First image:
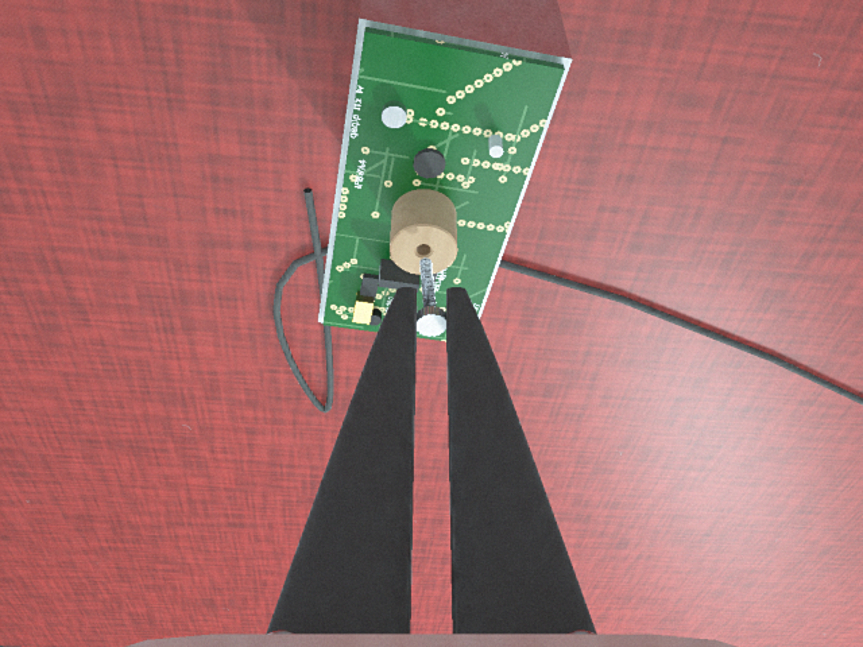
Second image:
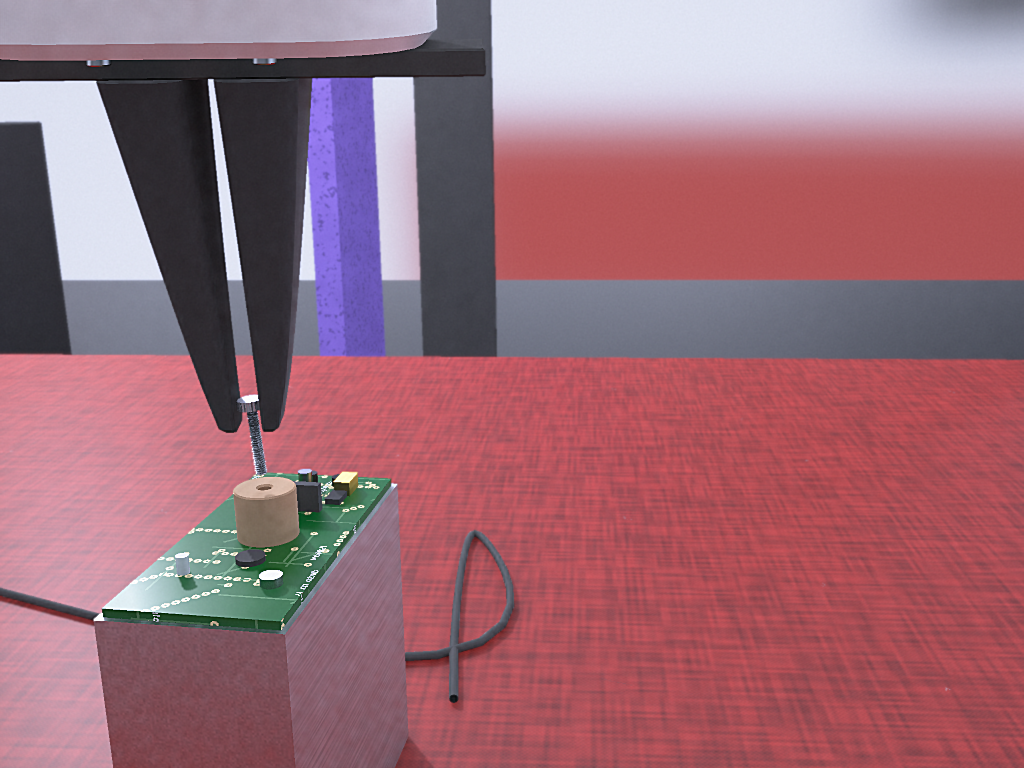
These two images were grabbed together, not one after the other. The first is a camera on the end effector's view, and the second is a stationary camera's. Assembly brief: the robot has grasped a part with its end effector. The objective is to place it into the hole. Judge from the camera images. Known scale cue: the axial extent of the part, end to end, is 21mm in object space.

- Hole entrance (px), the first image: (423, 251)
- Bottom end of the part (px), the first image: (425, 261)
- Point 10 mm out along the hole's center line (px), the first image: (423, 279)
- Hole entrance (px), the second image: (264, 487)
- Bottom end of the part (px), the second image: (261, 473)
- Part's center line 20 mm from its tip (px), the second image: (250, 402)
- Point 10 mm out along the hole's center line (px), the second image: (261, 452)
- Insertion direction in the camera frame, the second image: [0.01, 0.96, 0.27]
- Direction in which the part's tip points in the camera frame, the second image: [0.08, 0.96, 0.27]
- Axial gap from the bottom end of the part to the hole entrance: 3.9 mm
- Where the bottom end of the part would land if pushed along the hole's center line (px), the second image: (262, 487)
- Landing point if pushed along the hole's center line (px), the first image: (425, 251)
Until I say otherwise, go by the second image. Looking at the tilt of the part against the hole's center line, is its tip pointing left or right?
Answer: Right
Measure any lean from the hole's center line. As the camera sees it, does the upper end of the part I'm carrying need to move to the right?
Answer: Yes
